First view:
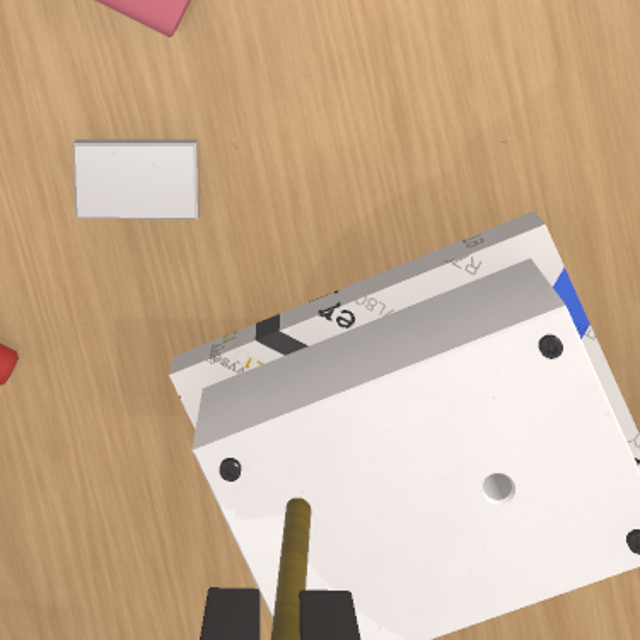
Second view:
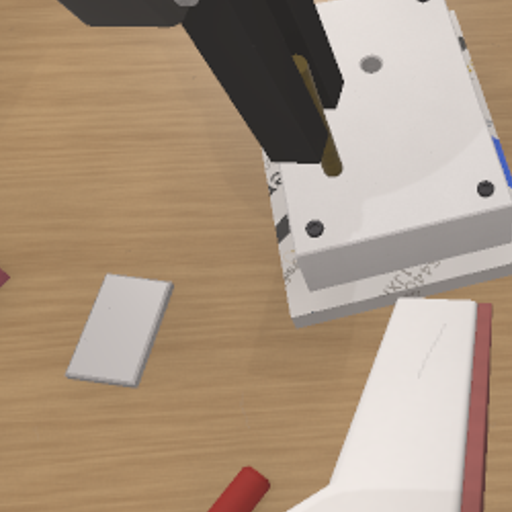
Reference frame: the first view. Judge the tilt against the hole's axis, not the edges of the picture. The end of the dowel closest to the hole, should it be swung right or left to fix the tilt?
It should be swung left.
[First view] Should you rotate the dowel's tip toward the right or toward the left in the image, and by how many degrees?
Toward the left, 5.3°
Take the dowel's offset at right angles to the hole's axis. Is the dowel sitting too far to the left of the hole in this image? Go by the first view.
Yes
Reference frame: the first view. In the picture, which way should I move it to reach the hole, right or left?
right
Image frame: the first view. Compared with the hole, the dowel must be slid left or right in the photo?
Right
